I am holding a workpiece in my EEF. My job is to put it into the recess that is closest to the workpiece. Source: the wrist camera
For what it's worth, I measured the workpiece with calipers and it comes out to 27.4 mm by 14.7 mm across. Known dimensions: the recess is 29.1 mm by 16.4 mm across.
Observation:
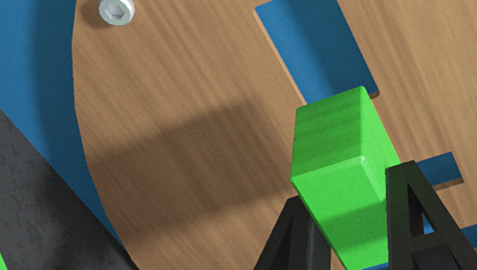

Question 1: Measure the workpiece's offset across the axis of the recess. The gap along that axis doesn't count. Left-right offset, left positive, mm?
-8 mm

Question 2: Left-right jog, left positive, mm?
8 mm

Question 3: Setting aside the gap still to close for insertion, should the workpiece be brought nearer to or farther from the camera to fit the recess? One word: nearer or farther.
nearer

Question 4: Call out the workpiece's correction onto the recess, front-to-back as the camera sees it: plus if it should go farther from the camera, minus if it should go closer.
-15 mm

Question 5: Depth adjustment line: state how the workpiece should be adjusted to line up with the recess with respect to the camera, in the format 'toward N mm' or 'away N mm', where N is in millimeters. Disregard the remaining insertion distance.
toward 15 mm
